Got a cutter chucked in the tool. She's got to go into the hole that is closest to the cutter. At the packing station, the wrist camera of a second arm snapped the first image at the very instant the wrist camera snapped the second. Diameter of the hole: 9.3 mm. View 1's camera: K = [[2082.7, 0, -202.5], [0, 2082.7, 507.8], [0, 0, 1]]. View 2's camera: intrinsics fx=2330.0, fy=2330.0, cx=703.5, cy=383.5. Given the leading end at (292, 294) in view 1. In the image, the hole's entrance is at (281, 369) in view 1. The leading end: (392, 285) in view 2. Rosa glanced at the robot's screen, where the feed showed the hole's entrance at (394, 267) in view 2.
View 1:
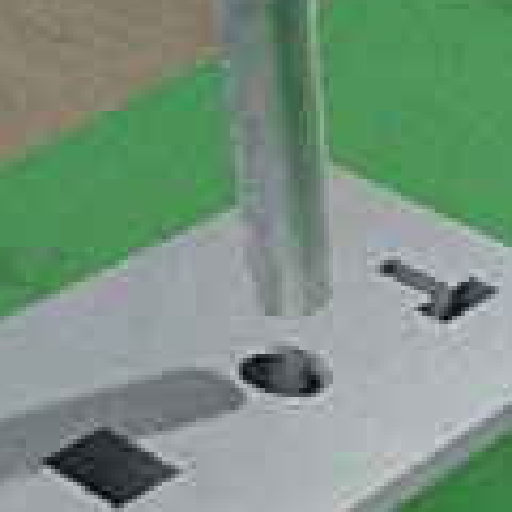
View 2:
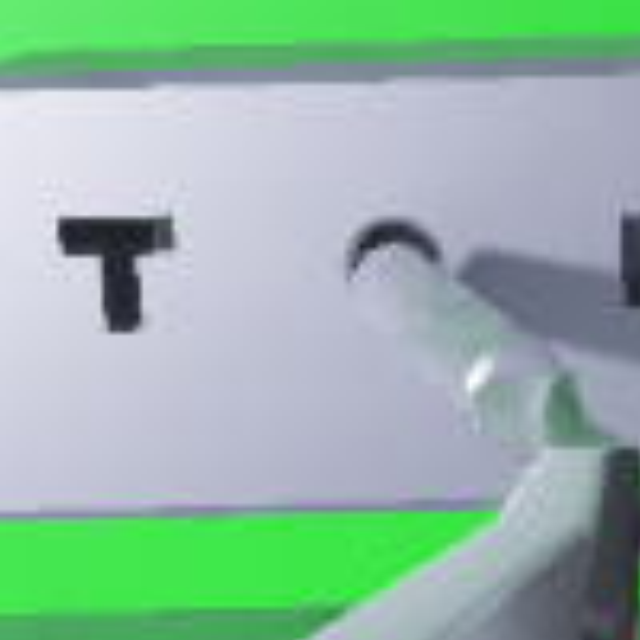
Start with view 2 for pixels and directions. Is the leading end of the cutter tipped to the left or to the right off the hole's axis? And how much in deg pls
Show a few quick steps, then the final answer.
Leading end at (392, 285)
50 mm back along its center line: (535, 405)
If it were straight, that would be at (314, 386)
The difference has a component of 215.4 px to the right
At about 11.74 px/mm, that's 215.4 / 11.74 = 18.3 mm
Its rear end leans asin(18.3 / 50) = 21° that way, so its leading end points to the left
=> 21 deg left
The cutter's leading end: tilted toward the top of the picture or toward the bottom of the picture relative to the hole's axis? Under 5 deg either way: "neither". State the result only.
neither
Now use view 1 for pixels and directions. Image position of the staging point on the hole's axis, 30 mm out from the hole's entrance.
(341, 127)
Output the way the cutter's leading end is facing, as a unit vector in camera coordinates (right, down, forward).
[0.24, 0.63, 0.74]
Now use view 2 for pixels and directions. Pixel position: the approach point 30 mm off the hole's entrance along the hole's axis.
(354, 317)
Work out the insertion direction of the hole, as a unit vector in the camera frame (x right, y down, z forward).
[0.00, -0.21, 0.98]
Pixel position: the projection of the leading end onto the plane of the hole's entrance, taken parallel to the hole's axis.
(403, 269)
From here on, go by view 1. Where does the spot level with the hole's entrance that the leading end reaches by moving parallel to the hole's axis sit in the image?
(273, 371)
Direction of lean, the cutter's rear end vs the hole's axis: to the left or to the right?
left
